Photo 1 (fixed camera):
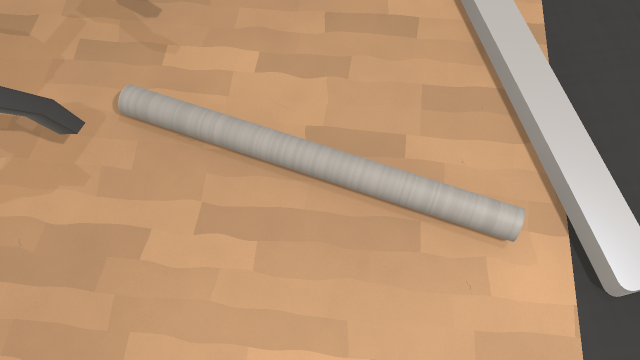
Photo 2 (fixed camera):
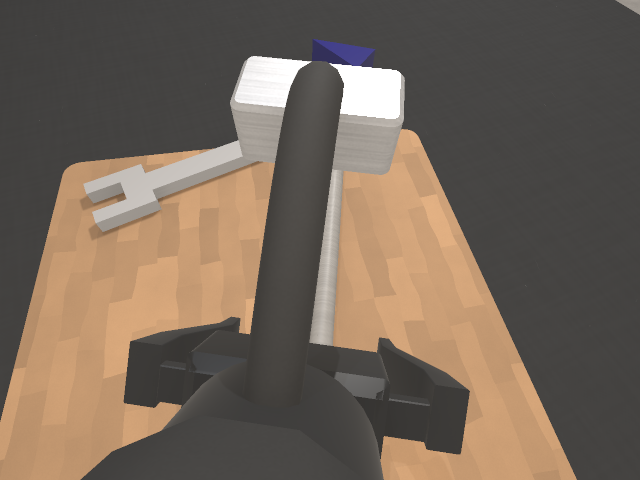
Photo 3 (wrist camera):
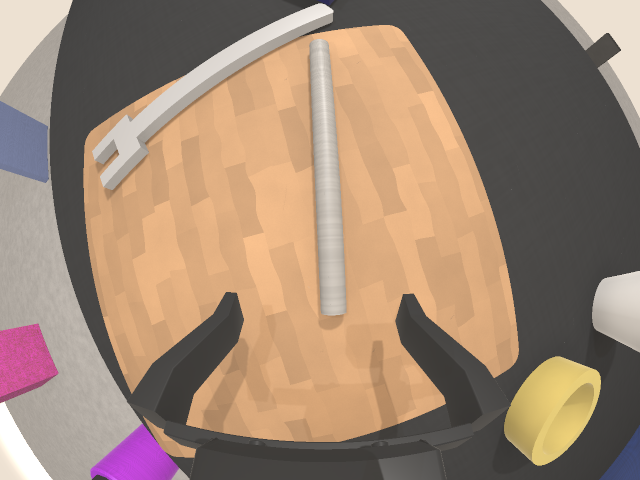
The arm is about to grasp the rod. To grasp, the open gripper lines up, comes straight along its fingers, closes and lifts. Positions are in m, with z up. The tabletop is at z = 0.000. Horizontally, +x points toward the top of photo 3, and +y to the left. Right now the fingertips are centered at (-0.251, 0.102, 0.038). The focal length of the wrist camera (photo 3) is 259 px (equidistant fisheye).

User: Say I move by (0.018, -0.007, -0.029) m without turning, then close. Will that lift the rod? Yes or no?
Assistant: Yes

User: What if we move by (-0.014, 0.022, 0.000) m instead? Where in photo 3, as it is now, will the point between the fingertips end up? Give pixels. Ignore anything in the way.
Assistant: (277, 335)

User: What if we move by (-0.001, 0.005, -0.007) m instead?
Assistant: (311, 308)

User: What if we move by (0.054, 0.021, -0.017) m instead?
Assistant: (284, 210)
